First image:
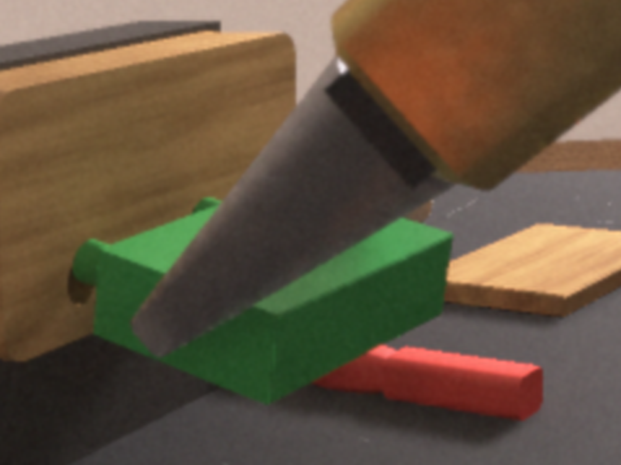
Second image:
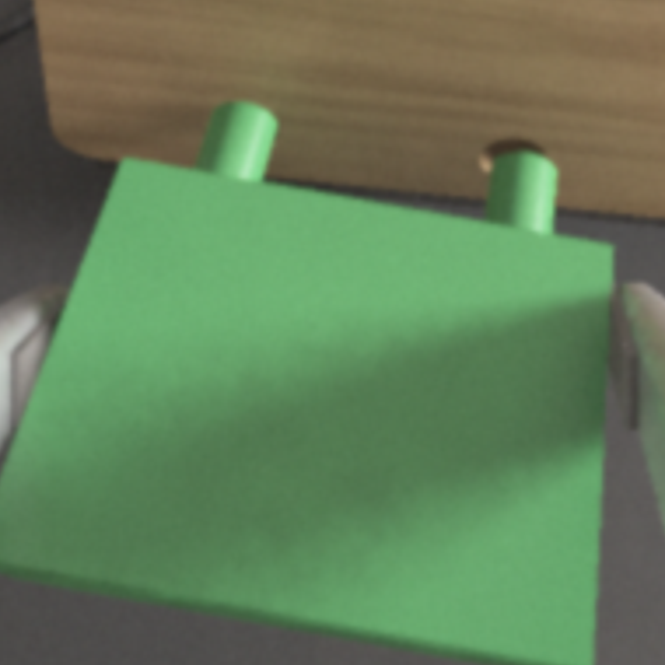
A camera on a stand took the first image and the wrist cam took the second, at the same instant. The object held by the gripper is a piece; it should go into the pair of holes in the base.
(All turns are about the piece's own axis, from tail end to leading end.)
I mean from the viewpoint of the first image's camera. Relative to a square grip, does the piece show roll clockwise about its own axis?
yes
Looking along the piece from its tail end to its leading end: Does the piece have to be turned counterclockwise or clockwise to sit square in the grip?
counterclockwise
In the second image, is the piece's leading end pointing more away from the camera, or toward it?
away
